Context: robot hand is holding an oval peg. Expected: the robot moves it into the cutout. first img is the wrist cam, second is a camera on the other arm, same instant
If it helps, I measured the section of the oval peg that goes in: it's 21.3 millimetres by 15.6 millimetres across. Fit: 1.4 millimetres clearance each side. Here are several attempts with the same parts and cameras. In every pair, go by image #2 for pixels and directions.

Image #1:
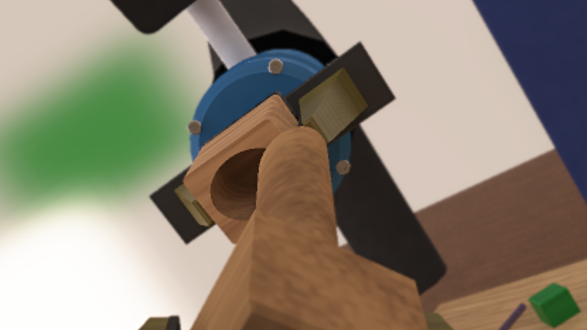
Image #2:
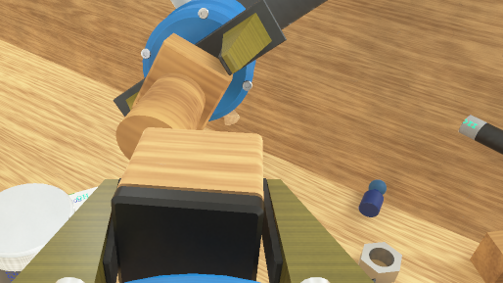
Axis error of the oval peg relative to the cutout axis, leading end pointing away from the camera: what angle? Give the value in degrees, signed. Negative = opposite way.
-7
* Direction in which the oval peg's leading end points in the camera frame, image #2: [-0.11, 0.43, -0.89]

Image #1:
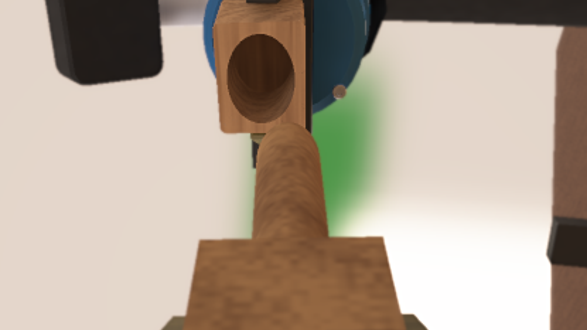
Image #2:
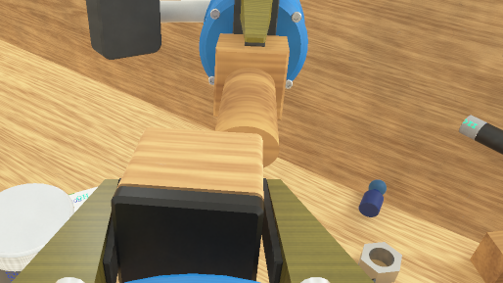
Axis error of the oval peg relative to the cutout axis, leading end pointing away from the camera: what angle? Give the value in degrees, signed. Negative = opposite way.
0
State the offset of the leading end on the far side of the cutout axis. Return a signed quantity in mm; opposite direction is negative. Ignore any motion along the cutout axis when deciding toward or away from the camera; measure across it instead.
7
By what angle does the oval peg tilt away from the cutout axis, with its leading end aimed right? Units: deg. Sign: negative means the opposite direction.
0
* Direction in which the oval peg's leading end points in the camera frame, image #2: [-0.12, 0.53, -0.84]

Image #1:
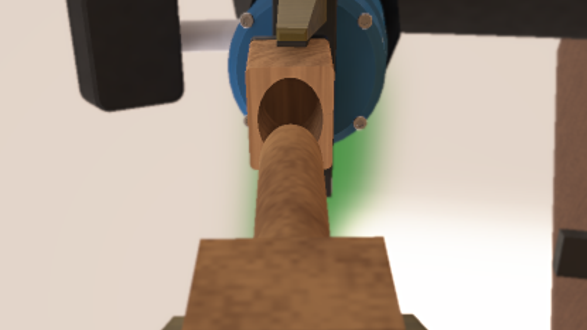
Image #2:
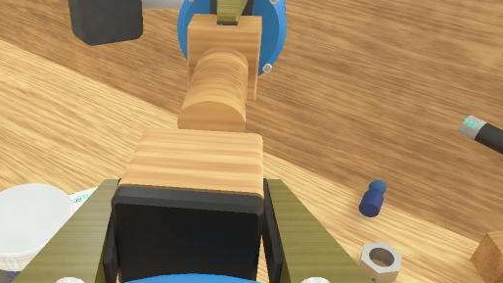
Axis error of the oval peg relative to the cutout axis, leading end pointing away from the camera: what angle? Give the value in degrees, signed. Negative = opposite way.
0
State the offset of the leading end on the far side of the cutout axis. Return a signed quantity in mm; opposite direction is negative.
0
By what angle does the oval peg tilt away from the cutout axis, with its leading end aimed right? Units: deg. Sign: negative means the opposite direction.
0
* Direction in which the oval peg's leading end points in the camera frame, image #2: [-0.11, 0.54, -0.83]

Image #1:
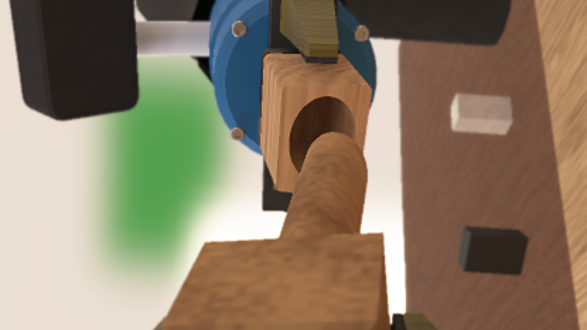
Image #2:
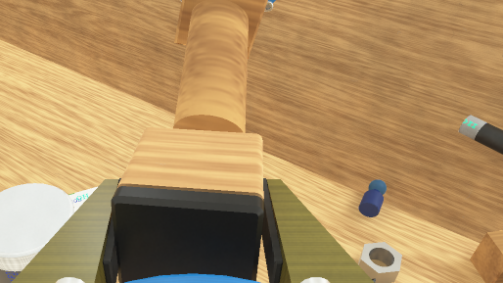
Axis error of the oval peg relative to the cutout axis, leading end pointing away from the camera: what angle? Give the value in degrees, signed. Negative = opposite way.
20
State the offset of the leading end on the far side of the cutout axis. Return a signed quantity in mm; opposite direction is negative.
-1
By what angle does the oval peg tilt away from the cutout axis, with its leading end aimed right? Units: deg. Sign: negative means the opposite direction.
4
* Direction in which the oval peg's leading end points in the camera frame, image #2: [-0.09, 0.80, -0.60]

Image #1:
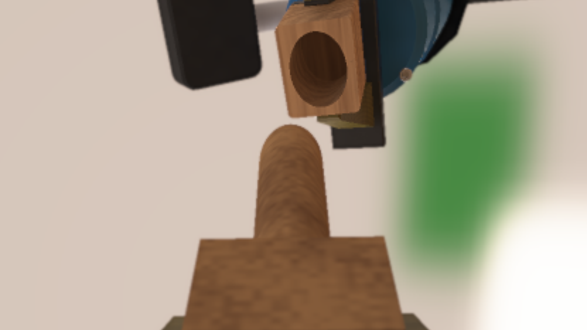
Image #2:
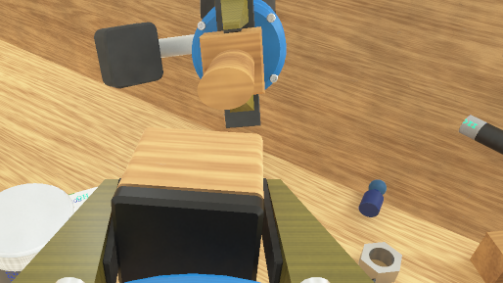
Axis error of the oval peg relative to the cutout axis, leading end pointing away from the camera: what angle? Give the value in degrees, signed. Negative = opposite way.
-9
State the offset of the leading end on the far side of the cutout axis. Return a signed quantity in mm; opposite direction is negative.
1
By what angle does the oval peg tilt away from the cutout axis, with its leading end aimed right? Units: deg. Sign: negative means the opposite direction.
-2
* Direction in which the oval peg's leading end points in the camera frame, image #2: [-0.12, 0.40, -0.91]

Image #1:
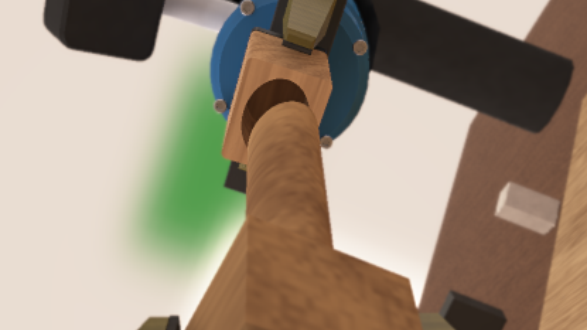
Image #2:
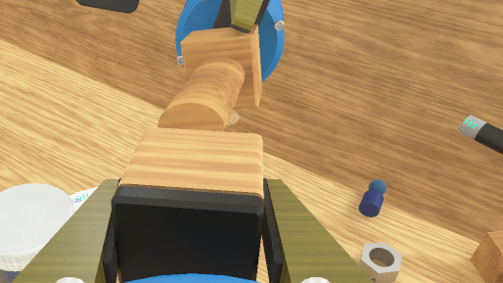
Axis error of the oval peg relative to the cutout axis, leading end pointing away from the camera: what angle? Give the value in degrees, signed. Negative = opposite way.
-2
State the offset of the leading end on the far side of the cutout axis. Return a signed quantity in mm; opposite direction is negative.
2
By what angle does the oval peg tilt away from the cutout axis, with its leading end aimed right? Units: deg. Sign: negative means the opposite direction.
-6
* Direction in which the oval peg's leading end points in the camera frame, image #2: [-0.20, 0.49, -0.85]
